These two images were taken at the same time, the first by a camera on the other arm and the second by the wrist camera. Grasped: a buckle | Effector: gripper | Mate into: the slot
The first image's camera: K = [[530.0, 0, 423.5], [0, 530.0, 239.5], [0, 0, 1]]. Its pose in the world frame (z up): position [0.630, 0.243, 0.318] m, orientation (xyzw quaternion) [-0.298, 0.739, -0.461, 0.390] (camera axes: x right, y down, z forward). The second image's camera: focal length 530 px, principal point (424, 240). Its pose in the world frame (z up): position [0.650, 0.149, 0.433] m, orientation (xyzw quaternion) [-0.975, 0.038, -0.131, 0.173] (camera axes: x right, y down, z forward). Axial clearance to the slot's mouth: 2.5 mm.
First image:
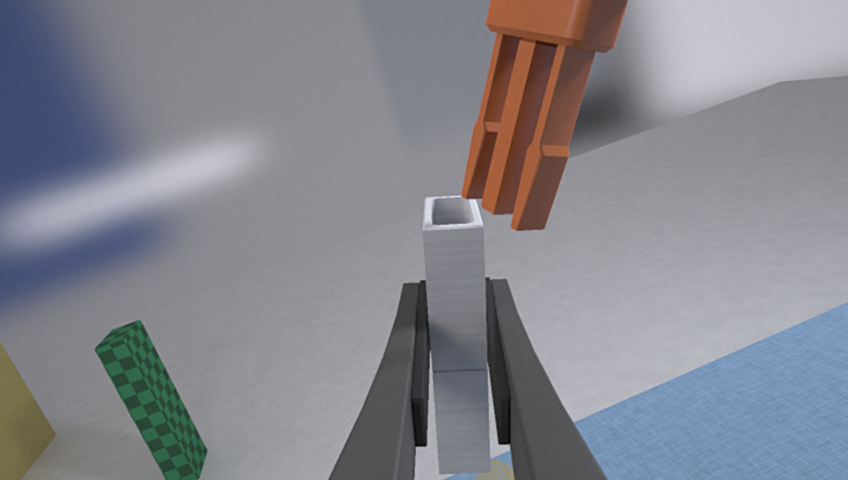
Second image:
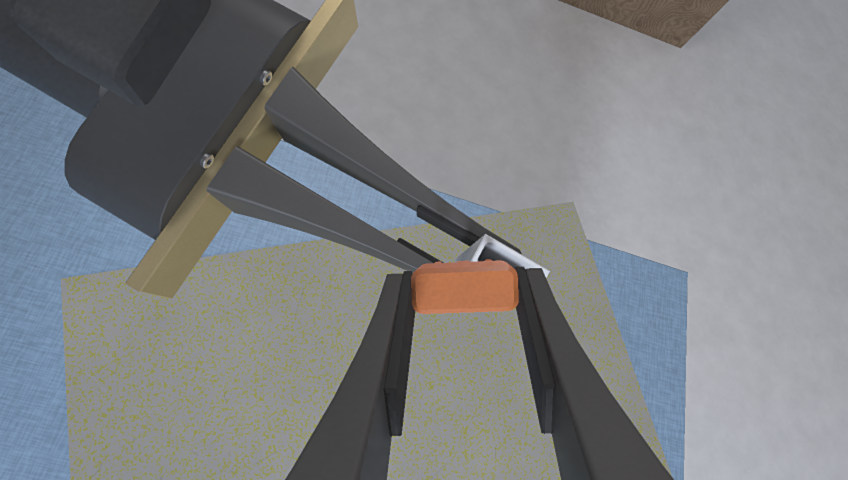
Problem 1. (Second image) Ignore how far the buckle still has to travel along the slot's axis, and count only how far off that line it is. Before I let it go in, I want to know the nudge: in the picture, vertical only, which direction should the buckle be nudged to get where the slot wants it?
Up
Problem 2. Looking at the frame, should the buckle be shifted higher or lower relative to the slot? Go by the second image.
Higher
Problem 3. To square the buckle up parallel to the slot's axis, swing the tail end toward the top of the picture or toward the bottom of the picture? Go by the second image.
up
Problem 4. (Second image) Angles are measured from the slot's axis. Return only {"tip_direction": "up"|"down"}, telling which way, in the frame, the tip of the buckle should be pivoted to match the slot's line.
{"tip_direction": "down"}
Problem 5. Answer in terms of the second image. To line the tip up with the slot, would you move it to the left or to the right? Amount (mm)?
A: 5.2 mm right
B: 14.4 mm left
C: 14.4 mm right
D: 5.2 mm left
C
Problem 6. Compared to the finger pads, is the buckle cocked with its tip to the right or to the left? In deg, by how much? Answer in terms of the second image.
0°
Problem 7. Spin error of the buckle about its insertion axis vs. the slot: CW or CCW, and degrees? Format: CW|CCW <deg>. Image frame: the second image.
CCW 32
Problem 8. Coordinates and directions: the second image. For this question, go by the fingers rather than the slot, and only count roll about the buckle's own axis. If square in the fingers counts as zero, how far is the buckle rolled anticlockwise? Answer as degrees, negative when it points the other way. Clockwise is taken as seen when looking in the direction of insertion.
0
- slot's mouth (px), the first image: (451, 209)
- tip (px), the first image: (500, 211)
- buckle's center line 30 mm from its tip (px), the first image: (546, 30)
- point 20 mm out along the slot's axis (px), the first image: (446, 106)
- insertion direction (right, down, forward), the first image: [0.06, 0.94, 0.32]
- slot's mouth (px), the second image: (509, 267)
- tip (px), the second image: (463, 271)
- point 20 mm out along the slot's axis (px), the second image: (529, 259)
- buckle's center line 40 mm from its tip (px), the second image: (464, 287)
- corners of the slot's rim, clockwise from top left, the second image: (487, 240), (544, 272), (532, 295), (475, 263)
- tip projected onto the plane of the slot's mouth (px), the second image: (462, 272)
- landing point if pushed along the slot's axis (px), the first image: (500, 225)
